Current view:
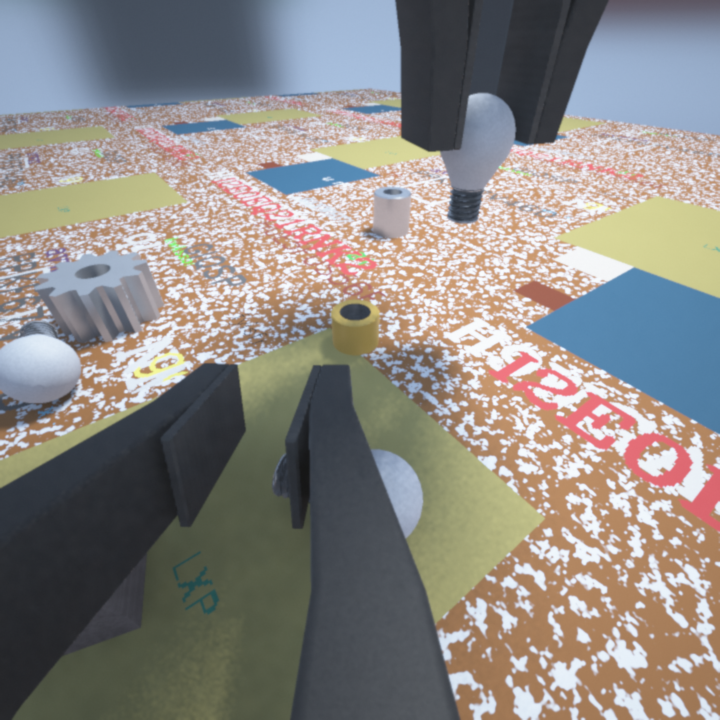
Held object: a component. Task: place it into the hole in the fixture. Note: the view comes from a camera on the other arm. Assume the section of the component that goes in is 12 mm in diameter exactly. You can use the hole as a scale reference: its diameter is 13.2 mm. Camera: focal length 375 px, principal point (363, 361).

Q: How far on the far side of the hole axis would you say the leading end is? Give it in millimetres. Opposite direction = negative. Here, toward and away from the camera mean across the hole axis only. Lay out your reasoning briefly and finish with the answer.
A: Leading end at (462, 218), hole at (355, 311)
Gap along the axis ≈ 35.5 mm
Pushed straight in, it lands at (448, 300)
Its miss has a component of 17.6 px to the far side
Scale that way ≈ 1.25 px/mm
Offset = 17.6 / 1.25 = 14.1 mm
Answer: 14.1
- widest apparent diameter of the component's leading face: 31 px
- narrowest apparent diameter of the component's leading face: 11 px
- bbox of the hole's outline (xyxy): [339, 303, 370, 320]
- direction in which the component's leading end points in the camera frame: [0.00, 0.76, 0.65]
